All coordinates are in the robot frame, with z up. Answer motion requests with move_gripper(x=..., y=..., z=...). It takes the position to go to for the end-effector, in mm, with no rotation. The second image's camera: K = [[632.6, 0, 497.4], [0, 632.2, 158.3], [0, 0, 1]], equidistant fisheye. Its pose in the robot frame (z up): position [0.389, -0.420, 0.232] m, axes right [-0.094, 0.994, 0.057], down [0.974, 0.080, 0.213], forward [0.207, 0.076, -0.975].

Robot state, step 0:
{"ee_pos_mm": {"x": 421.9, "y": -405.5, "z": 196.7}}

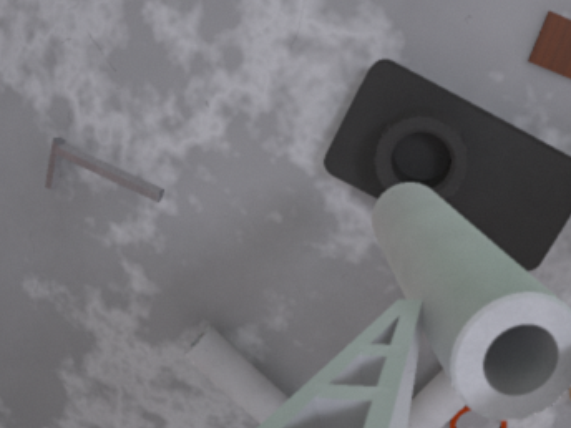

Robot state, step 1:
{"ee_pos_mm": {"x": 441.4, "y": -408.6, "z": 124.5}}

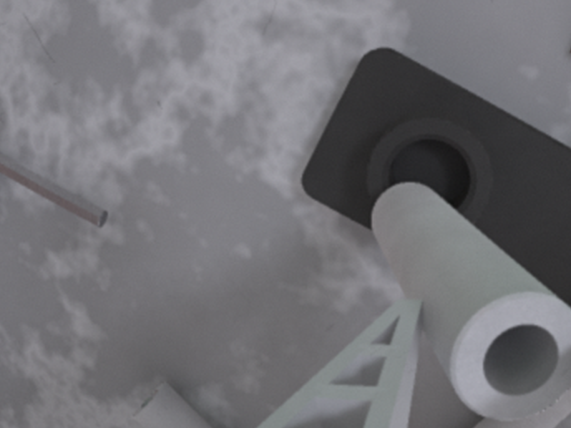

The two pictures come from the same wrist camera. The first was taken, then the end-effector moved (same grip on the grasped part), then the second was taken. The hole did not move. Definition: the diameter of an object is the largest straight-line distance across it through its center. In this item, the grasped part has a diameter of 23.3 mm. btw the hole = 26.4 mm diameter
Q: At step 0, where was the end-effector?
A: {"x": 421.9, "y": -405.5, "z": 196.7}
